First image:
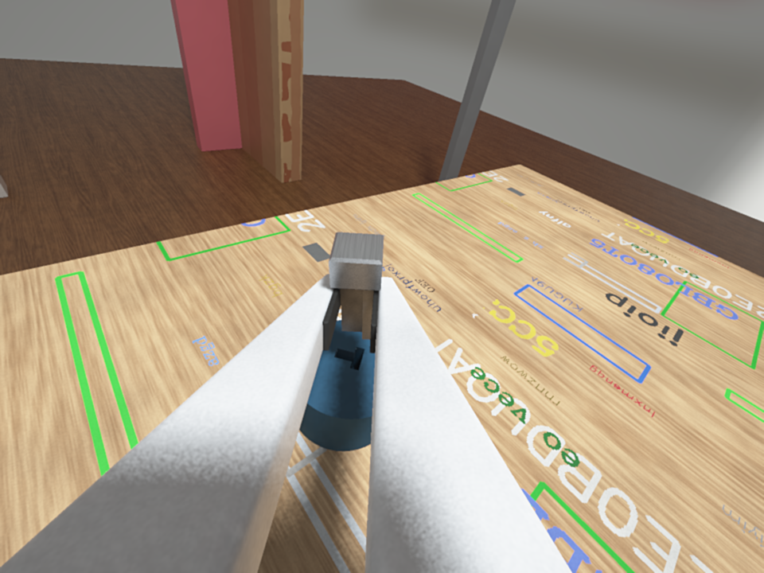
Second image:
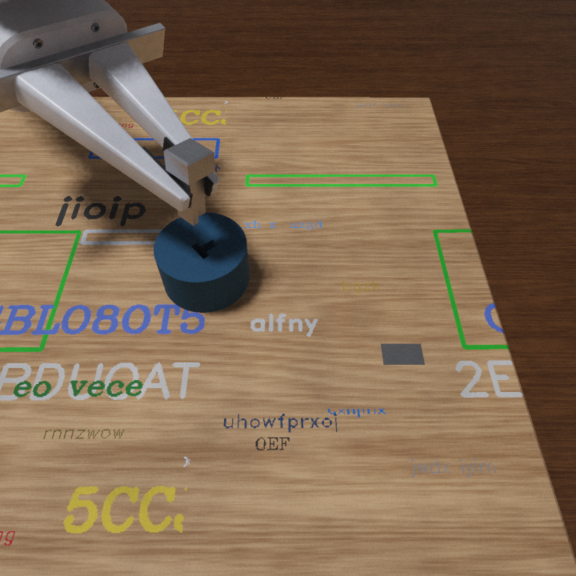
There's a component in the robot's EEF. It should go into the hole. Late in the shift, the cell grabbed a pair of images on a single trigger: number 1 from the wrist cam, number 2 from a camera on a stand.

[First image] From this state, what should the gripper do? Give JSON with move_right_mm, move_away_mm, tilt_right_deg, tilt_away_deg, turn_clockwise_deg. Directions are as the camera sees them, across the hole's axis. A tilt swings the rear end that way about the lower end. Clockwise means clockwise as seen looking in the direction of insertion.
{"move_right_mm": -1.5, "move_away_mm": 3.8, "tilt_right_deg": 7, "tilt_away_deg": 1, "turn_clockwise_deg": 9}
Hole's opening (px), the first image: (348, 356)
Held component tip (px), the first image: (357, 327)
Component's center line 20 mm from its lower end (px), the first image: (357, 292)
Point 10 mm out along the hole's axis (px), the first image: (351, 342)
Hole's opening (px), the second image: (206, 247)
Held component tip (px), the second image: (194, 215)
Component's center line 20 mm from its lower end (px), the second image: (191, 186)
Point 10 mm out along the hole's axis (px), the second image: (204, 236)
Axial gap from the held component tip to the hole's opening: 25 mm
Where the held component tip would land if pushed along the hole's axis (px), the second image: (200, 245)
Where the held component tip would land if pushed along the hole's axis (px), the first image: (350, 362)
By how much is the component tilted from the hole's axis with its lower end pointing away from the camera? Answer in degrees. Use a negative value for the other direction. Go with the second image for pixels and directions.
-4
